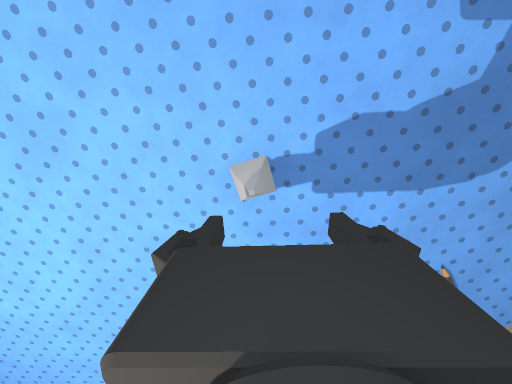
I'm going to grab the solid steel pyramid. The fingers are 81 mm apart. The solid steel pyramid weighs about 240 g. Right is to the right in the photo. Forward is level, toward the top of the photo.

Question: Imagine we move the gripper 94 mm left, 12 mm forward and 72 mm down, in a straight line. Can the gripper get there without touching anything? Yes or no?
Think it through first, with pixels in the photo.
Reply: Path of the gripper's tip: (275, 224) to (187, 181)
Height above the table: 74 mm to 1 mm
After 67 mm, a finger hits the solid steel pyramid at (260, 193).
Answer: No

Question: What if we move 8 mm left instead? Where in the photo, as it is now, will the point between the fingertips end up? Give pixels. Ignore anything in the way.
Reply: (265, 225)

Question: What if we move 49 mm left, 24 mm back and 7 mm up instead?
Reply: (213, 255)

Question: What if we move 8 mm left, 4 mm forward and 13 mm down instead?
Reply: (265, 212)

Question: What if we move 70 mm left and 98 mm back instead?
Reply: (199, 312)

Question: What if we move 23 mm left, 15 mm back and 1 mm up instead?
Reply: (245, 242)

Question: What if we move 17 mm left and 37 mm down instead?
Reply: (255, 205)

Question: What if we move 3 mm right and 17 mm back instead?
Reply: (278, 243)
